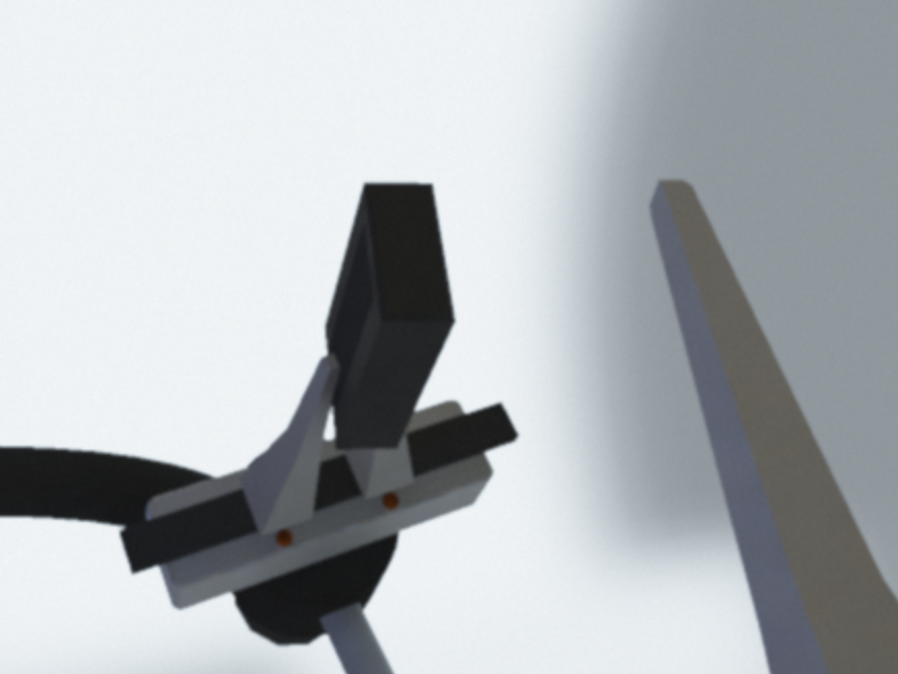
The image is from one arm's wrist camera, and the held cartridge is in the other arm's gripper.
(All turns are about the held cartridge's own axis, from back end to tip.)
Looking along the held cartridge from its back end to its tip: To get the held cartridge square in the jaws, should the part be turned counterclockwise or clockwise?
clockwise

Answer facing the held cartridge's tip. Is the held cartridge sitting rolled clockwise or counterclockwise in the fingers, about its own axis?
clockwise

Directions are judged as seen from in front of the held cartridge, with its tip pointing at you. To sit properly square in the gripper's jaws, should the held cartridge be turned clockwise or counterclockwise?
counterclockwise
